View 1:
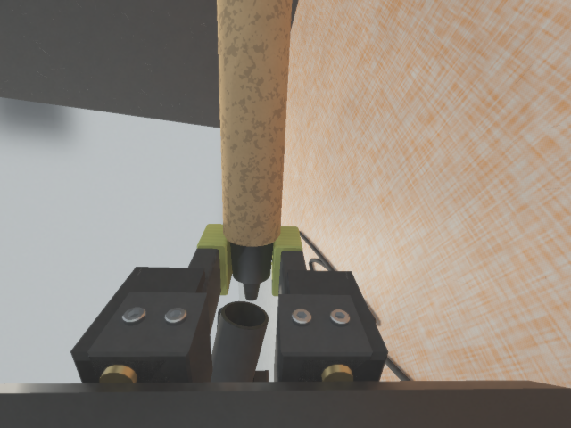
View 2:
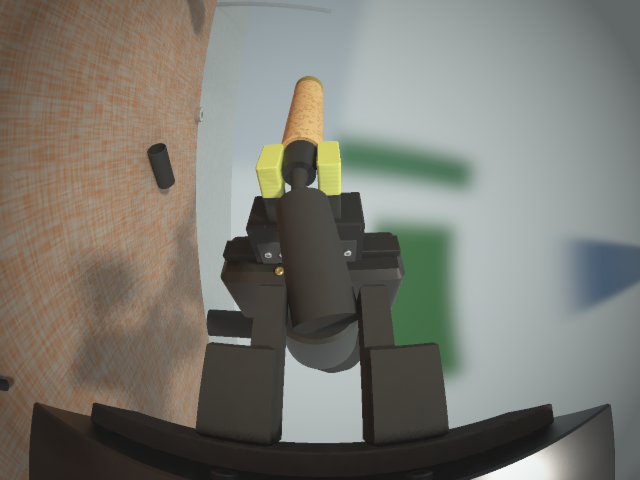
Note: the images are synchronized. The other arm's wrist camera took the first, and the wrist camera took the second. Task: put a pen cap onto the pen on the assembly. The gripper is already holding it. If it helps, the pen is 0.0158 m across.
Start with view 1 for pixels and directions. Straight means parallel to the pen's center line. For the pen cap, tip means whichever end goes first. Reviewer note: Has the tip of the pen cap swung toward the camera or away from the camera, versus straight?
The tip has swung 6° away from the camera.
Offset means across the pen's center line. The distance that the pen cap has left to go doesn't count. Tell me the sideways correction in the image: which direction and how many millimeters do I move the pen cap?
Right, 2 mm
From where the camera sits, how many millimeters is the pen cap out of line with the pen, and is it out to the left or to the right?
2 mm, to the left
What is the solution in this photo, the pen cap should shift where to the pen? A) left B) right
B
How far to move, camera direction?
1 mm toward the camera.
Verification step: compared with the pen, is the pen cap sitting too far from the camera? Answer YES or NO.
YES
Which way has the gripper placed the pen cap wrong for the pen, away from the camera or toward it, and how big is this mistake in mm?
Away from the camera, 1 mm.
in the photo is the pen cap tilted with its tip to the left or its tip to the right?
right
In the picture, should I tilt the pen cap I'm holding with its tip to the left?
Yes
